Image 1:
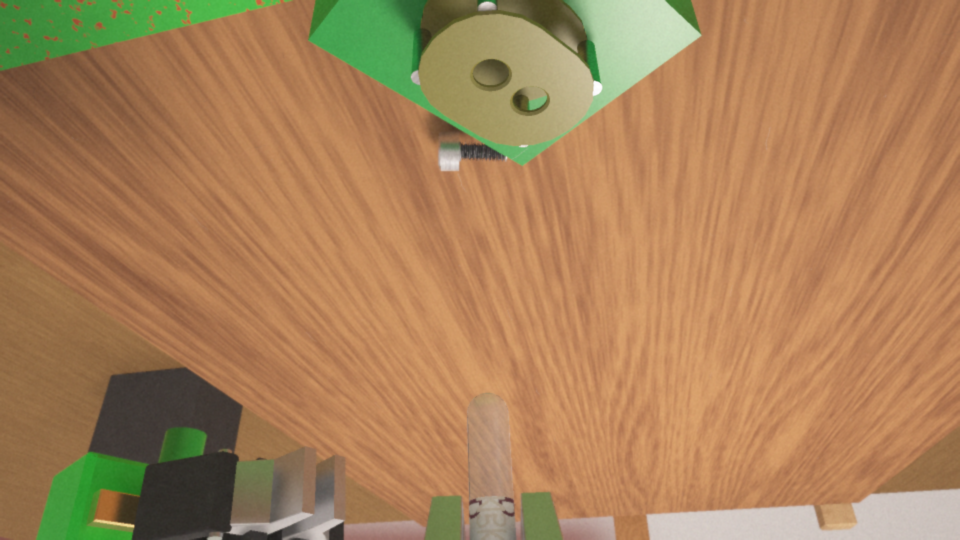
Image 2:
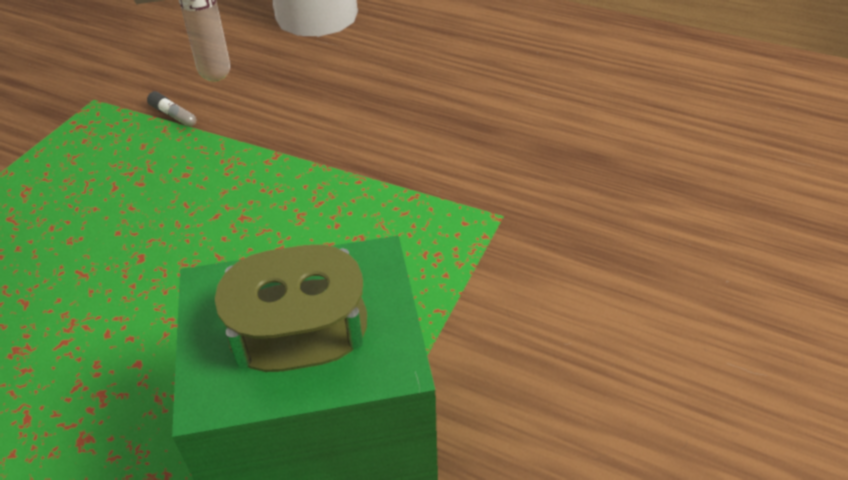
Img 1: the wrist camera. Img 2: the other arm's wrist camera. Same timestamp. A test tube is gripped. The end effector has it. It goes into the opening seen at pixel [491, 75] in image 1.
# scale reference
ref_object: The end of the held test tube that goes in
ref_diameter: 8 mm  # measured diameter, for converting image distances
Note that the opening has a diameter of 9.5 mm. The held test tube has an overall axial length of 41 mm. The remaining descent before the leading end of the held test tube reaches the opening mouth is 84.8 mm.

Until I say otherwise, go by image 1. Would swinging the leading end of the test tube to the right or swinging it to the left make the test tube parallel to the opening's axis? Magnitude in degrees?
Right, 1 degree
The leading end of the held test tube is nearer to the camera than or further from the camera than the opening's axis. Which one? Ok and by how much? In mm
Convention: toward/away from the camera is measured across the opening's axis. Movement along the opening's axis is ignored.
Further, 4.2 mm
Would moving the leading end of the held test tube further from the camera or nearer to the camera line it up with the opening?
Nearer
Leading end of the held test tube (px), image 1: (486, 394)
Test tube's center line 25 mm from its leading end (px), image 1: (492, 530)
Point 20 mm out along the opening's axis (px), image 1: (493, 132)
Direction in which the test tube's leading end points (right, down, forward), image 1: [-0.03, -0.85, 0.53]
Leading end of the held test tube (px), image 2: (216, 78)
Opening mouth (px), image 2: (270, 289)
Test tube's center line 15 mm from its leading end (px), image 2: (203, 22)
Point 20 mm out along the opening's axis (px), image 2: (260, 247)
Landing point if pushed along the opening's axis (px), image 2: (273, 301)
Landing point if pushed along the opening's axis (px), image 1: (479, 88)
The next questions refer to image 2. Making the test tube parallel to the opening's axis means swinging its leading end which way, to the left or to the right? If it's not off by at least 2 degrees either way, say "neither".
neither
